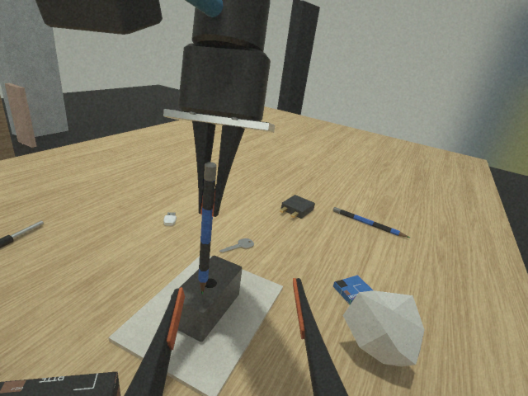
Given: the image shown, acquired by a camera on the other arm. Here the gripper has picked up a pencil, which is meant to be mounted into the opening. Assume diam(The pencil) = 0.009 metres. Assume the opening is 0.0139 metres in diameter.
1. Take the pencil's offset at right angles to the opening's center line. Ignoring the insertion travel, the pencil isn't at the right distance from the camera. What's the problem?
It's too close to the camera.
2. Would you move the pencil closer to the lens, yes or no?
No
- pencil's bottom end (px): (202, 294)
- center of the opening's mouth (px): (209, 283)
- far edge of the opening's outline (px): (210, 278)
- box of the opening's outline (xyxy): [202, 278, 216, 288]
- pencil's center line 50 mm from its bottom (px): (204, 252)
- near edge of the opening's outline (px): (209, 288)
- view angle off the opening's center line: 47°
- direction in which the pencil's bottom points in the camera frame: [-0.14, 0.87, 0.46]
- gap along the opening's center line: 0.2 mm
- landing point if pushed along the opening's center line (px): (202, 294)
